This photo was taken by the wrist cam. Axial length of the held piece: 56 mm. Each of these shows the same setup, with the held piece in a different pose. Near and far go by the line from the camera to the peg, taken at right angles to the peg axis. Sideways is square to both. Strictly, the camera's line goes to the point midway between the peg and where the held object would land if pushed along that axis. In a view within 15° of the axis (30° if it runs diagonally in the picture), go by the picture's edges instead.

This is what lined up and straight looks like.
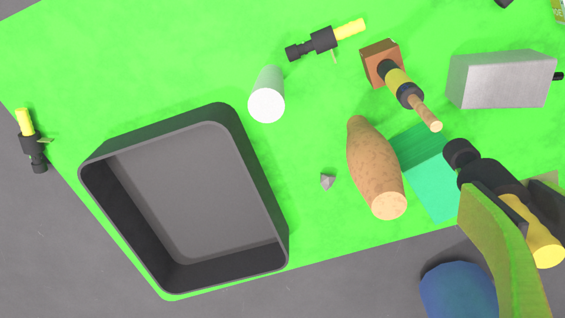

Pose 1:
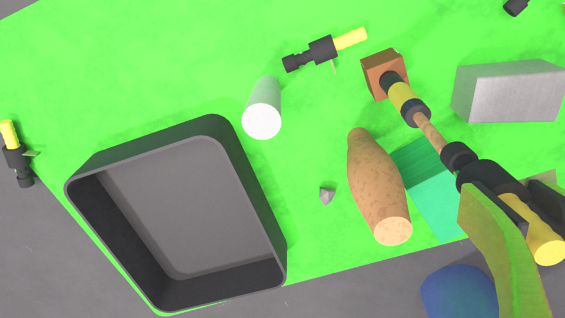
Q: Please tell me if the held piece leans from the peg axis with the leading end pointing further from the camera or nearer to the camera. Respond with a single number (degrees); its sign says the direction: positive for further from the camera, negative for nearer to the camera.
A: 1
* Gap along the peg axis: 4.5 mm

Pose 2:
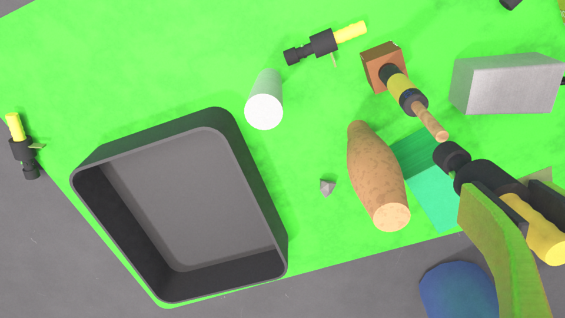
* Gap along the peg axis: 12.4 mm

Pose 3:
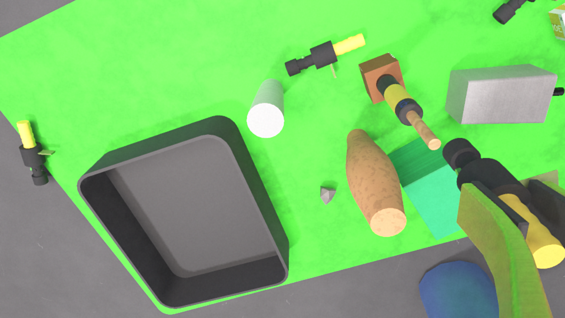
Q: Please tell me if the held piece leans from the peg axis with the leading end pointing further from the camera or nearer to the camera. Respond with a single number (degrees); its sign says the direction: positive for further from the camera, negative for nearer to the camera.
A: -1
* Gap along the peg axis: 17.3 mm

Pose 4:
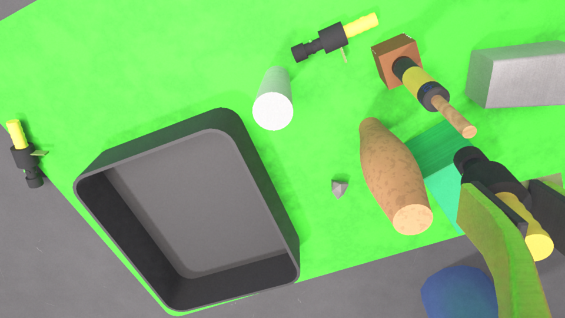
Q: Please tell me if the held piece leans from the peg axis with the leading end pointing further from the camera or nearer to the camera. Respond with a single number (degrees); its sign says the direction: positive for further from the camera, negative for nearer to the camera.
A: 11
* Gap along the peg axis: 3.2 mm

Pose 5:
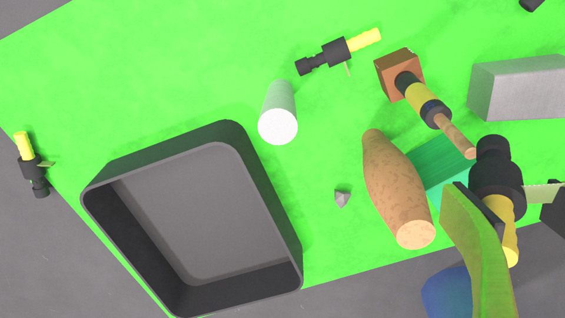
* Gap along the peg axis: 4.4 mm

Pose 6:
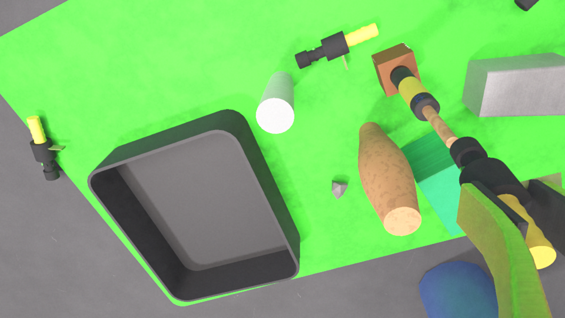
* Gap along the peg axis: 10.9 mm

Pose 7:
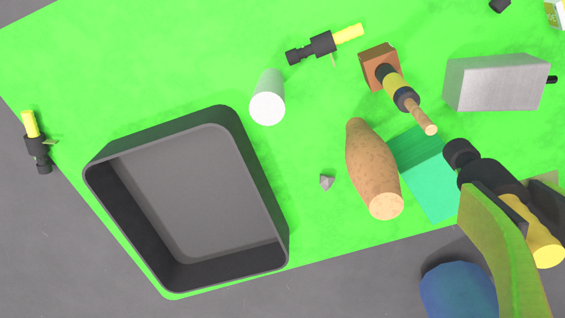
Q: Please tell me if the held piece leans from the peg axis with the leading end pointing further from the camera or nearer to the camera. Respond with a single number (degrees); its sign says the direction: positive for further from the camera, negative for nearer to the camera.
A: 0
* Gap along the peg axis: 26.2 mm
